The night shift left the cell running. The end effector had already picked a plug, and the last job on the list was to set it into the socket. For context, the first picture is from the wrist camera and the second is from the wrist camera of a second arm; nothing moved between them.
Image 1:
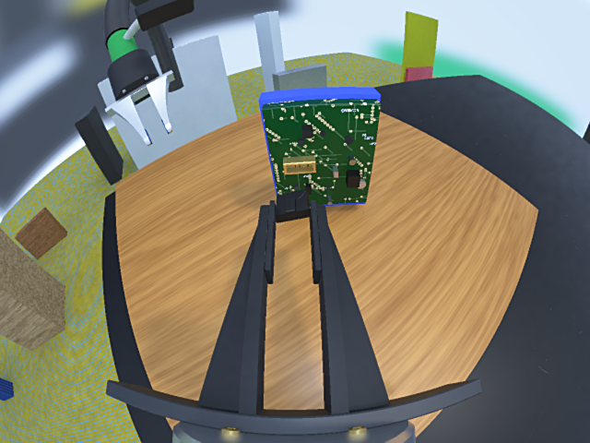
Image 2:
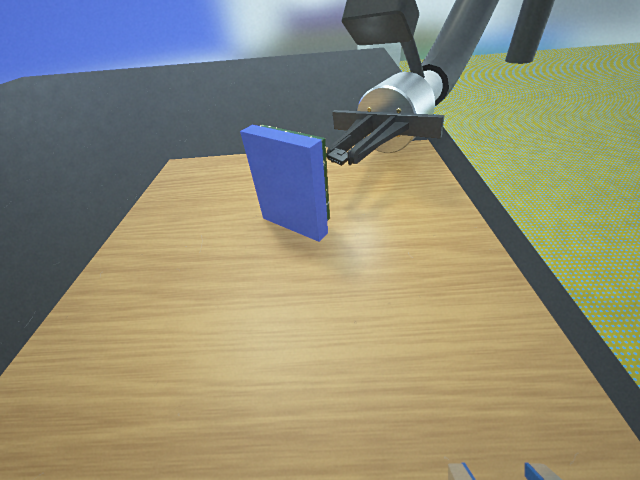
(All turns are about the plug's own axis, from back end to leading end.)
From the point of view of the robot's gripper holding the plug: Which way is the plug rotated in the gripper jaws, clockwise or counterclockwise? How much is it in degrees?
counterclockwise, 16°
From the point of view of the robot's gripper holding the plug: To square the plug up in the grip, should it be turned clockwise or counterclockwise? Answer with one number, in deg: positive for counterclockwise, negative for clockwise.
-16
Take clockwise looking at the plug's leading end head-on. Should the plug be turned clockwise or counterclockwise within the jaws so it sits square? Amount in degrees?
counterclockwise, 16°
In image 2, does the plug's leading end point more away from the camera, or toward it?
toward
